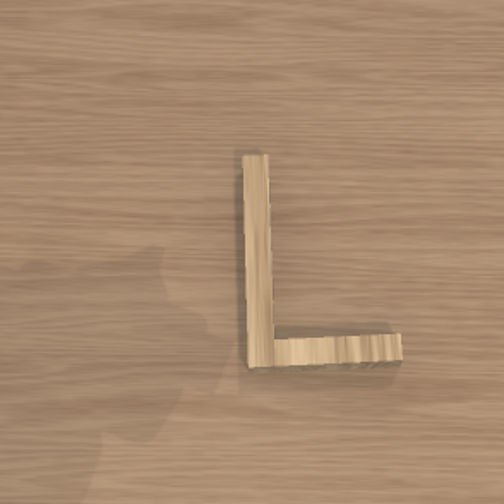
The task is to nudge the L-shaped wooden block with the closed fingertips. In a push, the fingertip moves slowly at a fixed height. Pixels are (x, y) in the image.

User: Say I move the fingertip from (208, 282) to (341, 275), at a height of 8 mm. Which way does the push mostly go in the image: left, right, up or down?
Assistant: right

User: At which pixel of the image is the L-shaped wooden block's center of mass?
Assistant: (286, 293)

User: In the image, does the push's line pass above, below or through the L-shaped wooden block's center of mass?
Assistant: Above it

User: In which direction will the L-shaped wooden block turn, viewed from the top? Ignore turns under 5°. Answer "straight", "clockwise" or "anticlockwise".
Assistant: clockwise
